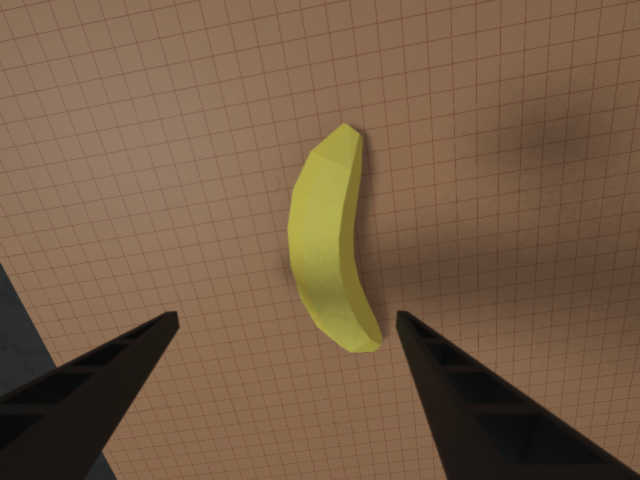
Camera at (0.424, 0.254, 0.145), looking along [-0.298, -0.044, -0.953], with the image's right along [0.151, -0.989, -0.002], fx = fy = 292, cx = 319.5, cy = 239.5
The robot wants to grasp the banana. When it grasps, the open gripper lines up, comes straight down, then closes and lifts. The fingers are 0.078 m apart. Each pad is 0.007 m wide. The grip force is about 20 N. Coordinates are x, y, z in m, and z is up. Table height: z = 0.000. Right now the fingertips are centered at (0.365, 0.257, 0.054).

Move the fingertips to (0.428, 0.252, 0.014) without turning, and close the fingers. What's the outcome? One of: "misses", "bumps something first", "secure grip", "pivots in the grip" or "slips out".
slips out
